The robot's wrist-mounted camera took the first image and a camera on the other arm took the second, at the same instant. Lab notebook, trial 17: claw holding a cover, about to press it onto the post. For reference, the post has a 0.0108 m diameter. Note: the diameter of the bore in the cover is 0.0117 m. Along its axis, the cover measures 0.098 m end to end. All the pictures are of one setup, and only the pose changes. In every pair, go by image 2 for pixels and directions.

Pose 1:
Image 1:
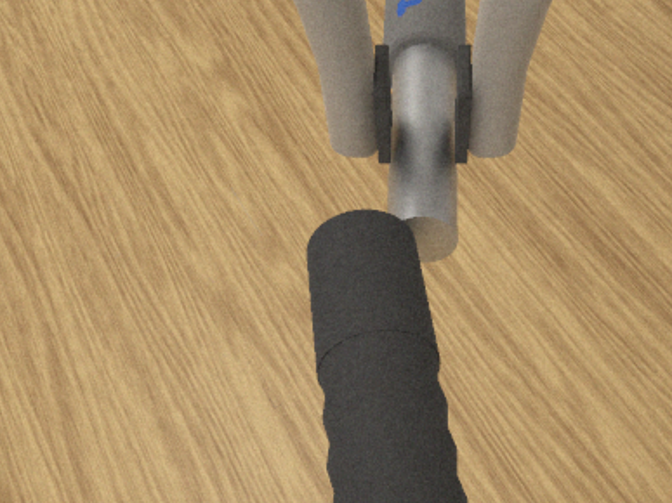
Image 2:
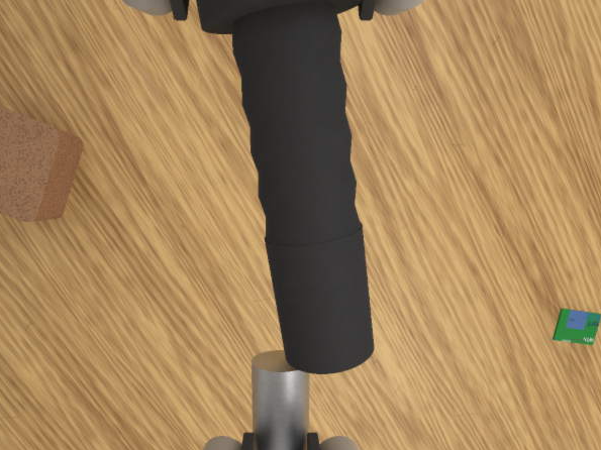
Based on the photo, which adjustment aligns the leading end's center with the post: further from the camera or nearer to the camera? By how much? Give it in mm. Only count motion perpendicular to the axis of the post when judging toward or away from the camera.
nearer, 0.6 mm

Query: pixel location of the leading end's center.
[329, 351]

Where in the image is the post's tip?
[280, 360]

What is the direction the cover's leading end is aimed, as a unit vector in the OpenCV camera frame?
[0.16, 0.92, 0.37]

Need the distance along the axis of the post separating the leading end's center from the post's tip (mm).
1.8 mm

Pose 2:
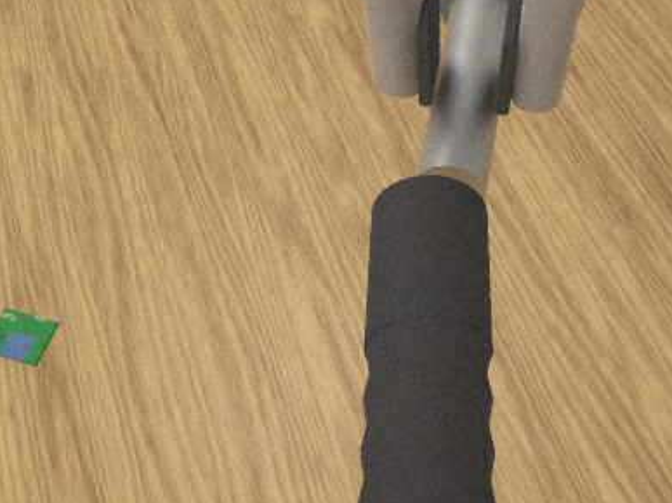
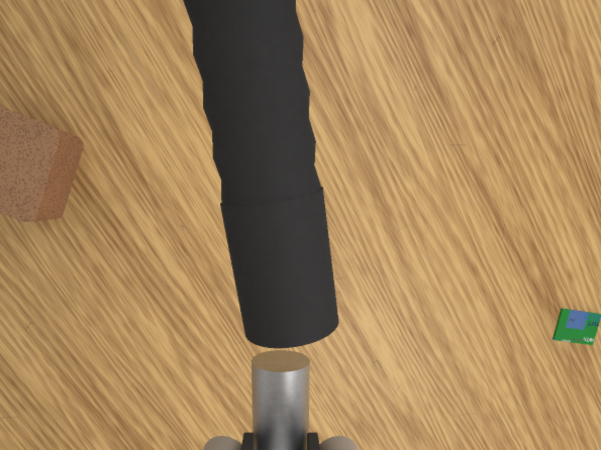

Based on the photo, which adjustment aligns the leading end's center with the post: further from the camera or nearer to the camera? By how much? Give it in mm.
further, 3.6 mm

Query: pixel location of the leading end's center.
[291, 327]

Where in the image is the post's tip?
[280, 360]

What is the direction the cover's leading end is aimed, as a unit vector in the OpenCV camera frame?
[0.15, 0.93, 0.33]

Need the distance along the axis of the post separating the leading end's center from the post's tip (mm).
7.5 mm

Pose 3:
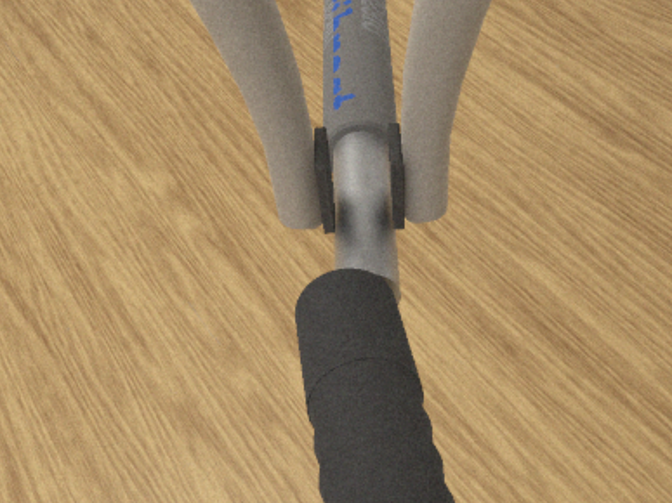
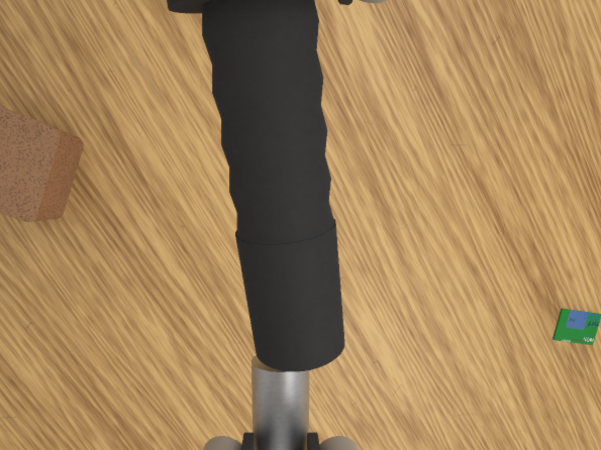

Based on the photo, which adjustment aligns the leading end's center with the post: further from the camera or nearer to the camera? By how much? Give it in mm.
further, 0.2 mm

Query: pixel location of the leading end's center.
[300, 346]

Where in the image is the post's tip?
[280, 360]

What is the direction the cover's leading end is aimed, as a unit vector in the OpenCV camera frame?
[0.12, 0.89, 0.44]

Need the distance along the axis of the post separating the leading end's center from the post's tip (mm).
2.8 mm

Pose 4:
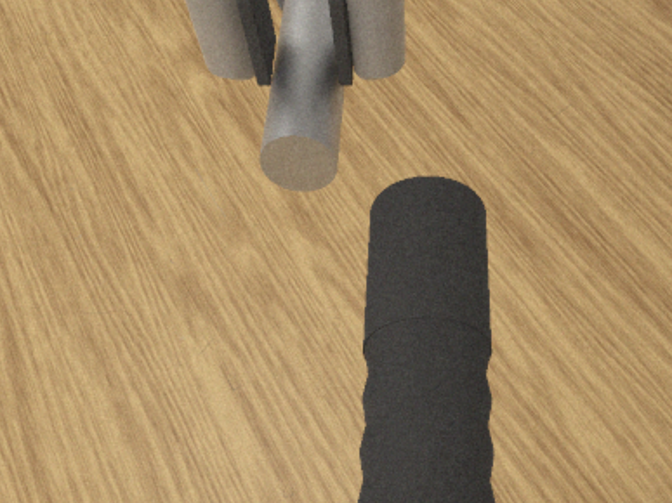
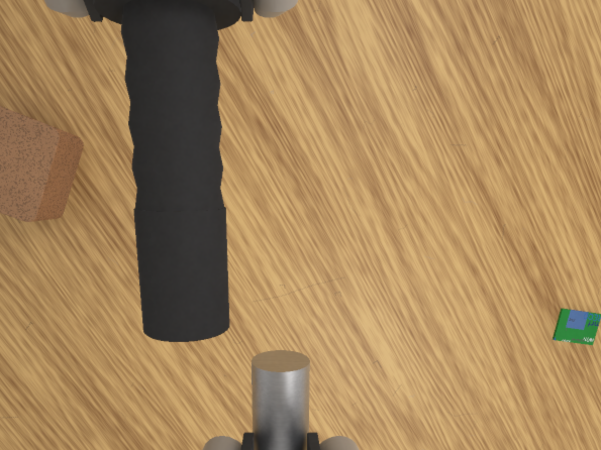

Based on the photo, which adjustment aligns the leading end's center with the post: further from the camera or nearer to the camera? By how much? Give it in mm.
nearer, 7.1 mm

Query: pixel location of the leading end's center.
[187, 328]

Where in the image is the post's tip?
[280, 360]

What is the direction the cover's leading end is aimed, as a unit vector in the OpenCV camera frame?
[0.00, 0.97, 0.25]

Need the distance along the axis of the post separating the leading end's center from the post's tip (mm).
4.5 mm

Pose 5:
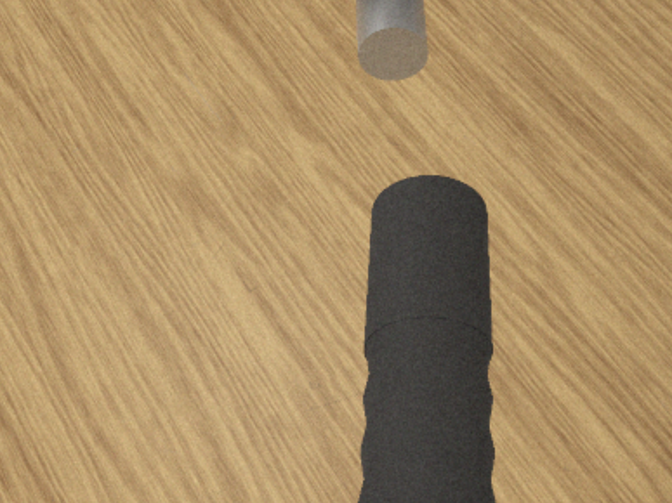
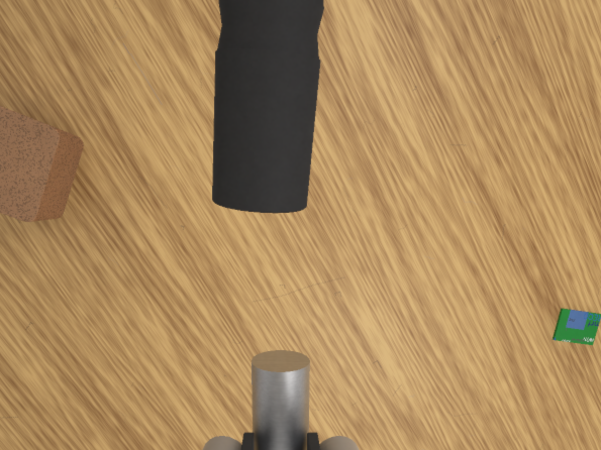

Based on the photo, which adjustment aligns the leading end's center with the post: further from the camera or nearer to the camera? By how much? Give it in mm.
nearer, 1.7 mm

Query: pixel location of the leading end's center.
[259, 203]

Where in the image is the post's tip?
[280, 360]

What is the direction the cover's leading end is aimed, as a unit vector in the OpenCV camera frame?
[-0.08, 0.93, 0.36]

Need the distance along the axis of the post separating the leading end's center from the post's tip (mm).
28.3 mm
